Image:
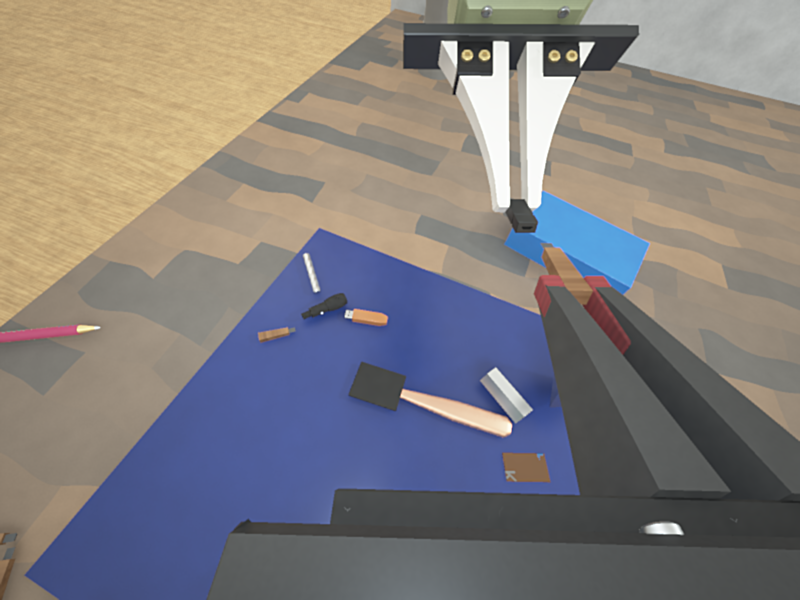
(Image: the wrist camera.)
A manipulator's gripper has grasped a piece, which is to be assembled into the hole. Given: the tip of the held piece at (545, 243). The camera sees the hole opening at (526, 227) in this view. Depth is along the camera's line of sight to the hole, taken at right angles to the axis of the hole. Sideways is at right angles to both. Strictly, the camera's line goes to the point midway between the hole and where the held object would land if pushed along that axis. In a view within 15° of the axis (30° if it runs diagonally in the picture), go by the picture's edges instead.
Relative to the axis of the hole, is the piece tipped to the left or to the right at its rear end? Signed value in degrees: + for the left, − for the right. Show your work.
Tip at (545, 243)
30 mm back along its center line: (576, 296)
If it were straight, that would be at (576, 296)
The difference has a component of 0.1 px to the right
At about 3.69 px/mm, that's 0.1 / 3.69 = 0.0 mm
Its rear end leans asin(0.0 / 30) = 0° that way
Answer: 0

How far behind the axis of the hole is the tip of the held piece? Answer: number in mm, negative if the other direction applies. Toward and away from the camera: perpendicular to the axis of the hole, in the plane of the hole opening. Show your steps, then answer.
Tip at (545, 243), hole at (526, 227)
Gap along the axis ≈ 20.8 mm
Pushed straight in, it lands at (530, 217)
Its miss has a component of 7.7 px toward the viewer
Scale that way ≈ 1.99 px/mm
Offset = 7.7 / 1.99 = 3.9 mm
Answer: -3.9

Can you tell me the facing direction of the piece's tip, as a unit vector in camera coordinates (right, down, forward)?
[0.02, -0.65, 0.76]
